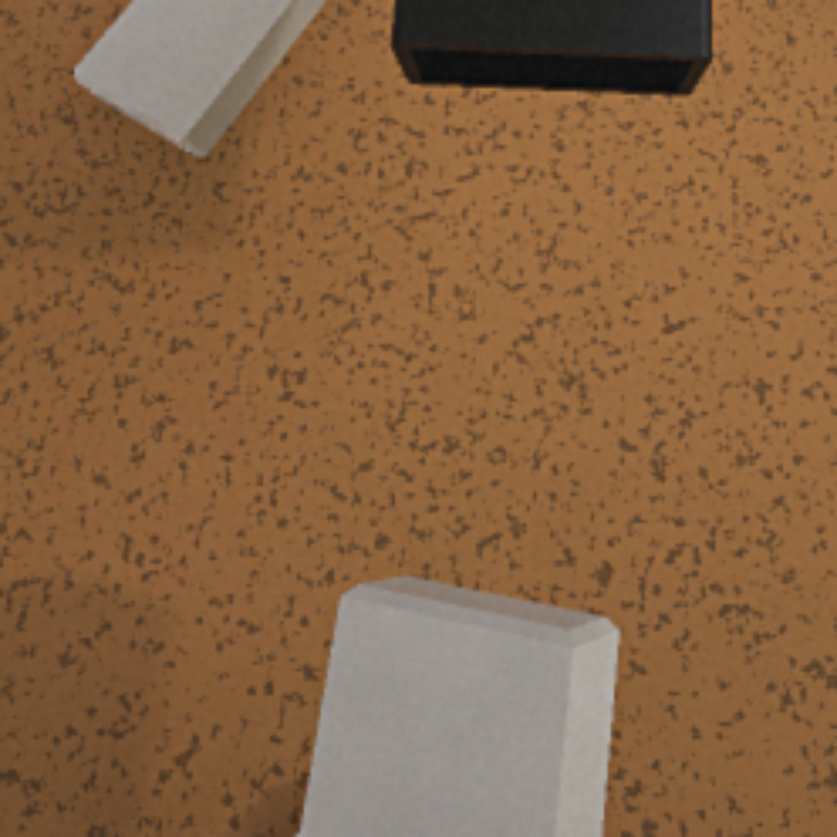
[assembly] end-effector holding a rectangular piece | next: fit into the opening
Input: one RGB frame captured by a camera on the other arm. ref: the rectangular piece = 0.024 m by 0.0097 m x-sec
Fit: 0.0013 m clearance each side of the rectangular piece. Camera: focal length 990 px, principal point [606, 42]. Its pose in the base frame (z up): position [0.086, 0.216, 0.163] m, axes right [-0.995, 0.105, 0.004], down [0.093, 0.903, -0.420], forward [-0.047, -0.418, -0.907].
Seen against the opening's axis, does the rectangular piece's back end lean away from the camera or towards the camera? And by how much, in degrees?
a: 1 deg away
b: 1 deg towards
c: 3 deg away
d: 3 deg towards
d

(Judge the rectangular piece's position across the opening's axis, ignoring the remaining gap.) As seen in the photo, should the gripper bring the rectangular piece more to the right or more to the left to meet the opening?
It should bring it more to the right.

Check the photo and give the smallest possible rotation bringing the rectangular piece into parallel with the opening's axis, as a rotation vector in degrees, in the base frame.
[-3, 1, 4]

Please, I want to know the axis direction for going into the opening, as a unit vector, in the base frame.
[-0.13, -0.98, 0.14]

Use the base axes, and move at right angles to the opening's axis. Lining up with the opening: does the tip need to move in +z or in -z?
+z

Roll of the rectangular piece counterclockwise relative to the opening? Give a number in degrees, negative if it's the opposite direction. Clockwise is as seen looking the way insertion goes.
+28

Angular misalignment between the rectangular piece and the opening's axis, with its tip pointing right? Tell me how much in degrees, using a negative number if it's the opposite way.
+5

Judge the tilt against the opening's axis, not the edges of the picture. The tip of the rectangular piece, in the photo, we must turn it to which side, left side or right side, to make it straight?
left

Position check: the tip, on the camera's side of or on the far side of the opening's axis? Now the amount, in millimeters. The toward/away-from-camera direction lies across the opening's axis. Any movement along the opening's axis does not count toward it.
Far side, 8.3 mm
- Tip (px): [480, 600]
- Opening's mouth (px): [551, 71]
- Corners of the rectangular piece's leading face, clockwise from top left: [358, 584], [405, 575], [605, 617], [569, 629]
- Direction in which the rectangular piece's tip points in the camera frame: [0.10, -0.93, 0.34]
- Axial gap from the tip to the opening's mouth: 48.3 mm
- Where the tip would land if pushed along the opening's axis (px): [509, 90]
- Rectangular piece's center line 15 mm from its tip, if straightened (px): [469, 792]
